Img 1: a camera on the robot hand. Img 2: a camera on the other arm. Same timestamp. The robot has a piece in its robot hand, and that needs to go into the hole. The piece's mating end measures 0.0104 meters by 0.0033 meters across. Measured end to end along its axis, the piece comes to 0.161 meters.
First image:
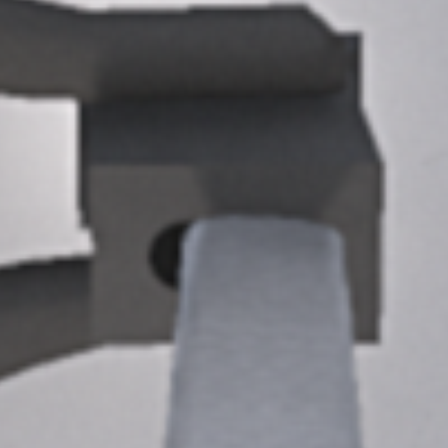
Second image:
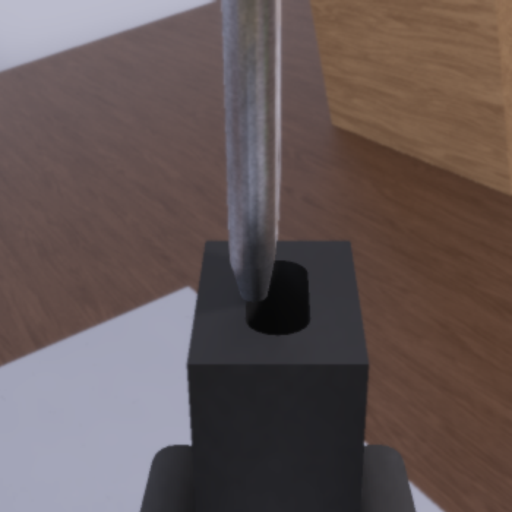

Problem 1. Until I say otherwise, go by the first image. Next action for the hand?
Swing the piece's rear end 3° right, pivoting on its leading end. Roll it 3° counterclockwise, as seen from its rear end. Shift the piece 1.8 mm left and 1.7 mm down in the image. Then guide it straight in.
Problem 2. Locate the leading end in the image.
[264, 232]
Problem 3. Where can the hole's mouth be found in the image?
[237, 256]
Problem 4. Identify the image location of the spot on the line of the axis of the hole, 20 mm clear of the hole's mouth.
[250, 341]
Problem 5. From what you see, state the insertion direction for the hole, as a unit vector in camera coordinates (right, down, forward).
[-0.05, -0.39, 0.92]
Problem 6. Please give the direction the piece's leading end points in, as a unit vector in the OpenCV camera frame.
[-0.01, -0.39, 0.92]
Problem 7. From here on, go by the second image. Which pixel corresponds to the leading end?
[256, 280]
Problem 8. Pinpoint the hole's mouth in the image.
[277, 295]
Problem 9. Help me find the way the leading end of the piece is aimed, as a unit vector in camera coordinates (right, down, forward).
[0.00, 0.82, 0.57]
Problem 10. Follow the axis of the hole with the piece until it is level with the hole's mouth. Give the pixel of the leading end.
[256, 284]
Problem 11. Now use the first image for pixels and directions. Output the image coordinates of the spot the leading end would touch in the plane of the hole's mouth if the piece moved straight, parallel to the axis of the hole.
[264, 231]
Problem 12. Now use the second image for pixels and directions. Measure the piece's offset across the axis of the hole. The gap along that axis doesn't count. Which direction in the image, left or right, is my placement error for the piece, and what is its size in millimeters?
Left, 1.7 mm
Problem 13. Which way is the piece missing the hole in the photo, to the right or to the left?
It's missing it to the left.
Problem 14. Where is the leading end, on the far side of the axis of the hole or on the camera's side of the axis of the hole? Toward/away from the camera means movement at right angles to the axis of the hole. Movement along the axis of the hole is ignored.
Far side
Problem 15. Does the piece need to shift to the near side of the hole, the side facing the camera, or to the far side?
near
